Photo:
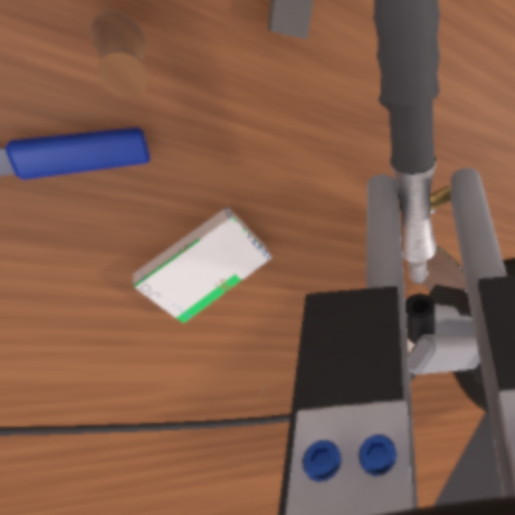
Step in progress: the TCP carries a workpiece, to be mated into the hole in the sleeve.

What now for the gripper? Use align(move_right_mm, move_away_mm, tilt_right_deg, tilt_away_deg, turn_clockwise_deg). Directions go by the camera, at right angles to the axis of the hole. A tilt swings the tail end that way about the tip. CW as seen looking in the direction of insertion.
align(0.0, 0.1, 0, 0, 0)
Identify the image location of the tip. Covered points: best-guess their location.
[418, 280]
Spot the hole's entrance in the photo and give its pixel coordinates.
[419, 305]
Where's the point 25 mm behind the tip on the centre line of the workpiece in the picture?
[415, 221]
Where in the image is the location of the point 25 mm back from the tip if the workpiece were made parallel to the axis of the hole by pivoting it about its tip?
[415, 221]
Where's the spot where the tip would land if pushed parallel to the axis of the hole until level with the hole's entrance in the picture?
[419, 305]
